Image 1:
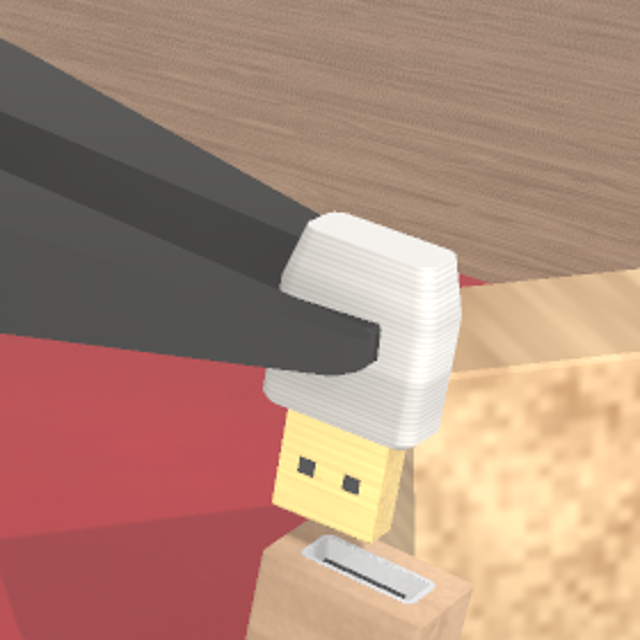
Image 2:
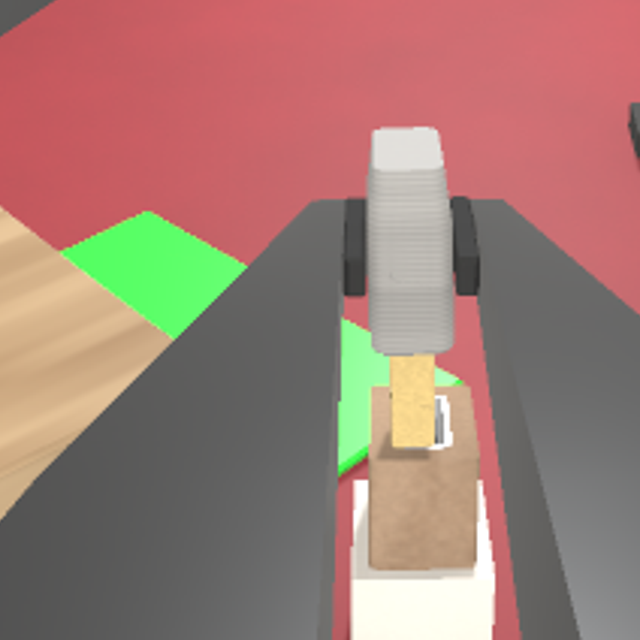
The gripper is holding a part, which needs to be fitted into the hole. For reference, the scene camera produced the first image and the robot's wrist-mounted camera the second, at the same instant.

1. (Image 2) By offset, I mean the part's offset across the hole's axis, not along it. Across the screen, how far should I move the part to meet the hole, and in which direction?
1.1 mm to the right

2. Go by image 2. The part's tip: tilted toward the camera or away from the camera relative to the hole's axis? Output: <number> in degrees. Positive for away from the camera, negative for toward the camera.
2

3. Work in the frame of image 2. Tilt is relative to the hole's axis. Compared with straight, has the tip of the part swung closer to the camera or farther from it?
farther

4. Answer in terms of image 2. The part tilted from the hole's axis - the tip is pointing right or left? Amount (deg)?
Right, 1°

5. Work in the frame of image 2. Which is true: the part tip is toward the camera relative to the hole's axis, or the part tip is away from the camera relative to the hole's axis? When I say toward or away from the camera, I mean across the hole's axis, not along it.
Toward
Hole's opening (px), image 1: (368, 568)
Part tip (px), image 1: (330, 517)
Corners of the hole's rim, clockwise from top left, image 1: (305, 553), (329, 537), (431, 584), (408, 601)
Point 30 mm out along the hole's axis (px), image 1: (426, 308)
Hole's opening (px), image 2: (422, 420)
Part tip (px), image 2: (411, 421)
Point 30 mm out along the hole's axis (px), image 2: (425, 166)
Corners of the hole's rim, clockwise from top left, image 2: (400, 397), (441, 397), (446, 445), (401, 445)
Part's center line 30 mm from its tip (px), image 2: (406, 158)
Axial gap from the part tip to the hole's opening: 2.9 mm
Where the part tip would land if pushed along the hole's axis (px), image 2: (411, 444)
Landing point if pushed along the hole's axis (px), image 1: (325, 541)
